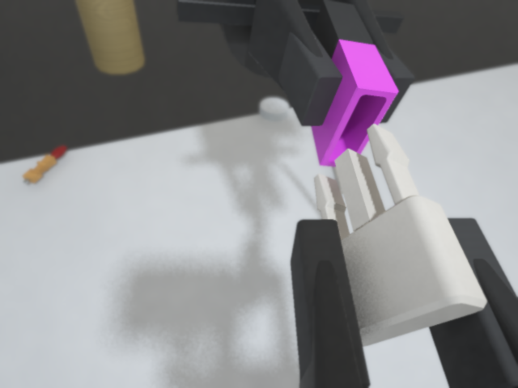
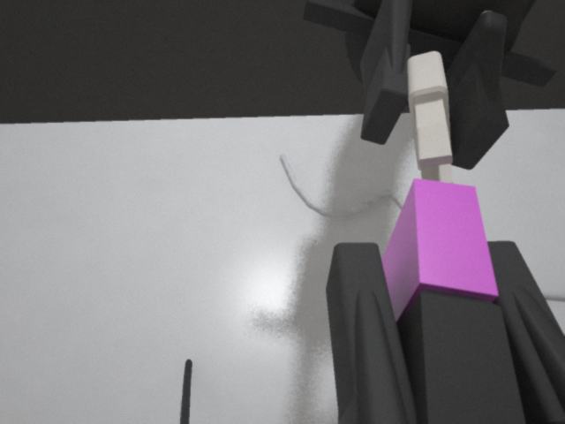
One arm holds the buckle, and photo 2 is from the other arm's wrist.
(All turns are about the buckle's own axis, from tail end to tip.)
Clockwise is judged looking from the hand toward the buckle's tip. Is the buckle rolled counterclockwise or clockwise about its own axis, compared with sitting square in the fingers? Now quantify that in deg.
31° clockwise
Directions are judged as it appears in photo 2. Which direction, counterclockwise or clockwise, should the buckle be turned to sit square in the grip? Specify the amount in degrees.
31° clockwise
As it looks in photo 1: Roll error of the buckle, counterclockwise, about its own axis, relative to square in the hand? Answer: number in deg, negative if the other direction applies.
-31
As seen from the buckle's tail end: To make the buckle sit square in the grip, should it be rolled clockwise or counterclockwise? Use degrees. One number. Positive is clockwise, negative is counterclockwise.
-31
